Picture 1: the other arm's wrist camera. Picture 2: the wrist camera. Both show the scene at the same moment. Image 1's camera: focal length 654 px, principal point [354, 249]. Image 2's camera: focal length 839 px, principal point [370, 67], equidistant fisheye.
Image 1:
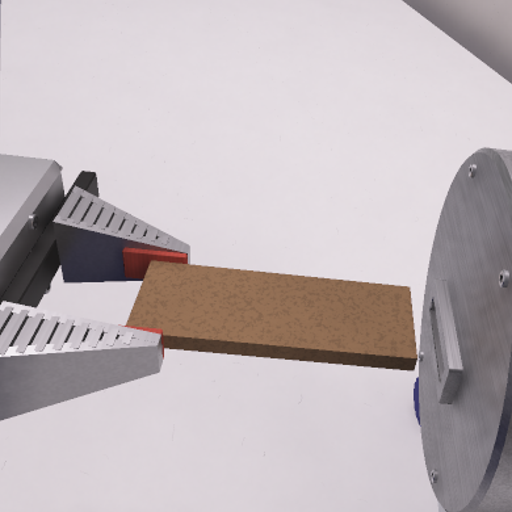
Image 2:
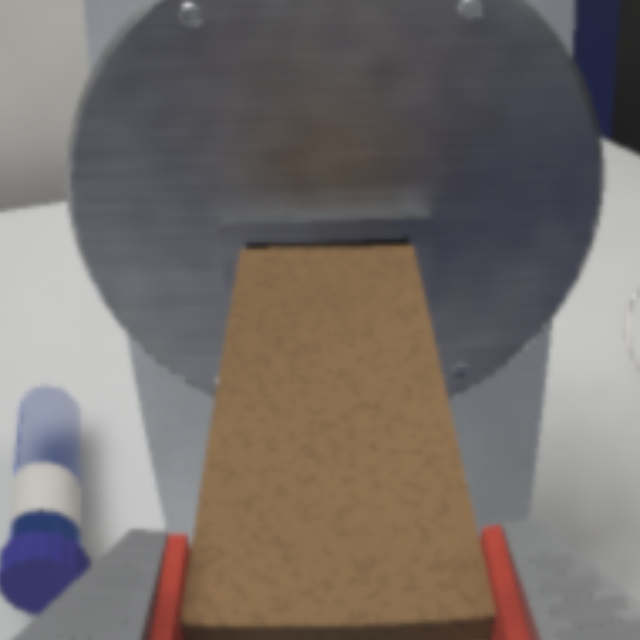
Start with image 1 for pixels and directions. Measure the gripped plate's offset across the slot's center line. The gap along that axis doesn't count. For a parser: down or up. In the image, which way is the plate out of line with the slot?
up
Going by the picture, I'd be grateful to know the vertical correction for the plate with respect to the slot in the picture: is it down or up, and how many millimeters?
Down, 3 mm
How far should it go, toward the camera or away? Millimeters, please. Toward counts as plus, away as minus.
-3 mm
